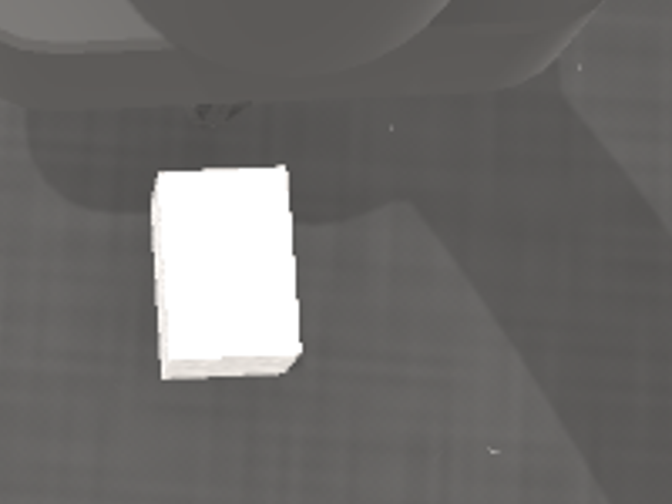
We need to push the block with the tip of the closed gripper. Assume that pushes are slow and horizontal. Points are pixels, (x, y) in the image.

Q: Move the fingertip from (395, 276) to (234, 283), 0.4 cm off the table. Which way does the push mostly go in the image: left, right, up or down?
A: left

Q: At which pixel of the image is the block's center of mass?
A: (222, 275)

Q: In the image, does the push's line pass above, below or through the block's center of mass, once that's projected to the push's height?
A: Through it

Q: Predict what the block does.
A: It slides along with almost no turn.
